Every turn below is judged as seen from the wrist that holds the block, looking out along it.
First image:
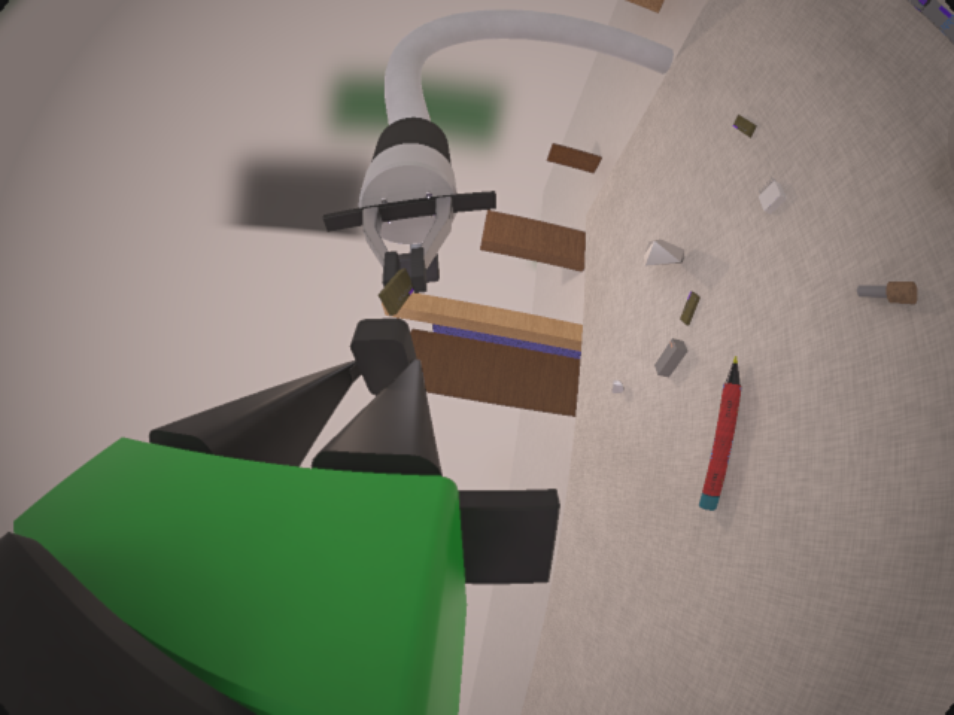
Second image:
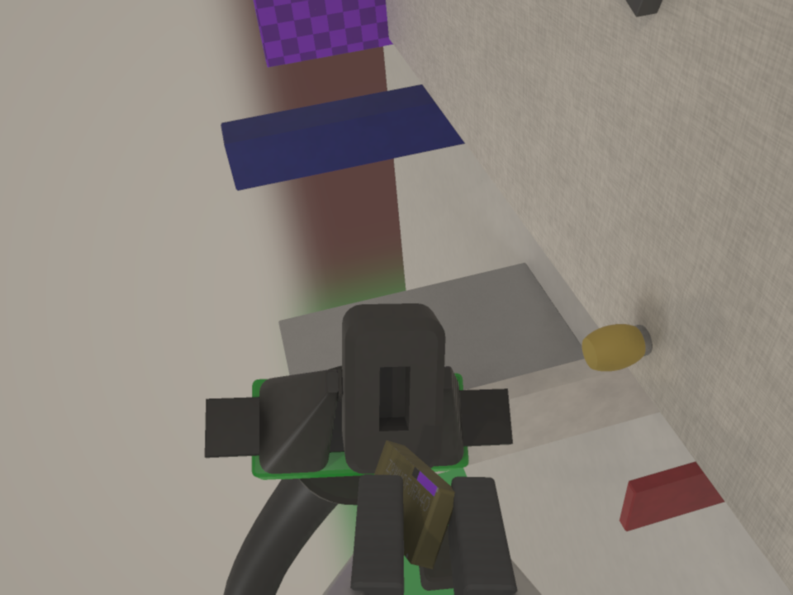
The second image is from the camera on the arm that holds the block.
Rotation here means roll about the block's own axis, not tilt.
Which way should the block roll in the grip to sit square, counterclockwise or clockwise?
Counterclockwise

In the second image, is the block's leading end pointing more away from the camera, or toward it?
Away
